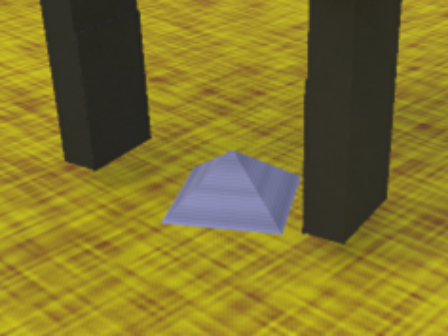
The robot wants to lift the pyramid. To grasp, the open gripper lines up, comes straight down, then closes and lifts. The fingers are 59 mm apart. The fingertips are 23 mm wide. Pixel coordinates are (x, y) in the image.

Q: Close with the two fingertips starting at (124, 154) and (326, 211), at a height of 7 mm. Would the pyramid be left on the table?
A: Yes.
